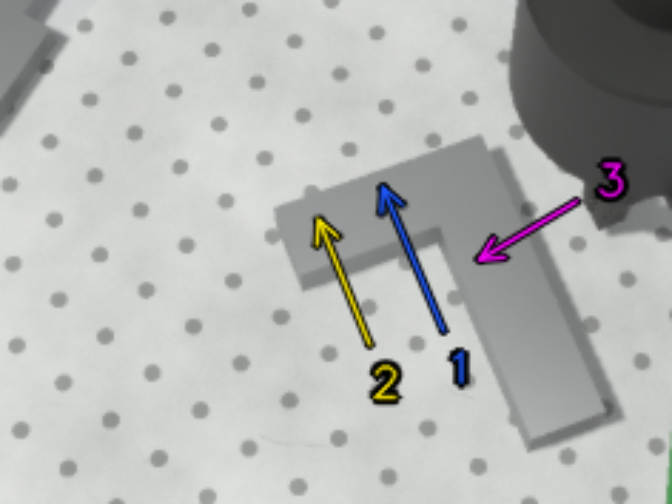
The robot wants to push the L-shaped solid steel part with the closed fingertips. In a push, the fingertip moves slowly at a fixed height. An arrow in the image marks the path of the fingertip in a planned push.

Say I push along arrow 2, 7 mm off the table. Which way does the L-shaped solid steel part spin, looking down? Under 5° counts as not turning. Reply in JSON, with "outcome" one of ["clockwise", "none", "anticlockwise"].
{"outcome": "clockwise"}
